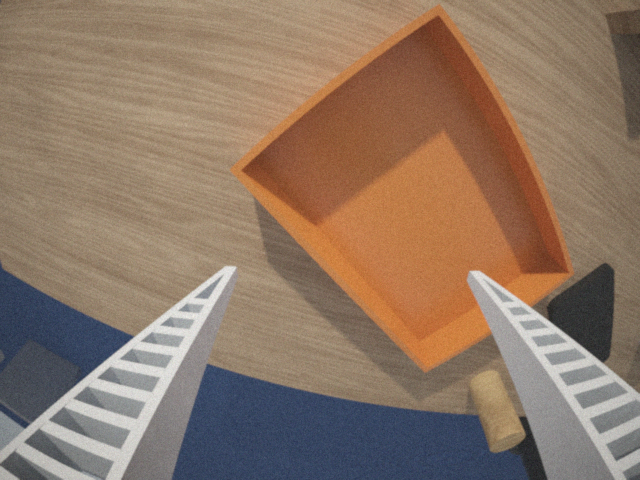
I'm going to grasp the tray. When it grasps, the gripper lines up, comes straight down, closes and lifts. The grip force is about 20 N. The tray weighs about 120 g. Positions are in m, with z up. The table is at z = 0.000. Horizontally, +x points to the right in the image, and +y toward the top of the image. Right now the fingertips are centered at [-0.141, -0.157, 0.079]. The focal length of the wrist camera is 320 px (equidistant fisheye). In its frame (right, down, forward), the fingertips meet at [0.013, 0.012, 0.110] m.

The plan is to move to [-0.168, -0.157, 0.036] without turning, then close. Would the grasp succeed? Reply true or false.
false

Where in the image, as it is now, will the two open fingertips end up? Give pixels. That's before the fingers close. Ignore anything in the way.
[207, 223] and [381, 226]

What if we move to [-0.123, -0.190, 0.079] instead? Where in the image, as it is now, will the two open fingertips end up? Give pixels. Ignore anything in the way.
[291, 341] and [485, 338]

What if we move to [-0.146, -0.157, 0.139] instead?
[156, 411] and [528, 412]

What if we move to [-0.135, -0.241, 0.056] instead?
[278, 375] and [425, 375]

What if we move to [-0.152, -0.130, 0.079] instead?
[197, 200] and [454, 205]

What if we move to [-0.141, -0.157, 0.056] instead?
[251, 243] and [449, 247]

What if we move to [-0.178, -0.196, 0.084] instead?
[168, 348] and [362, 361]

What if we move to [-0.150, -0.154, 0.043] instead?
[238, 223] and [423, 226]
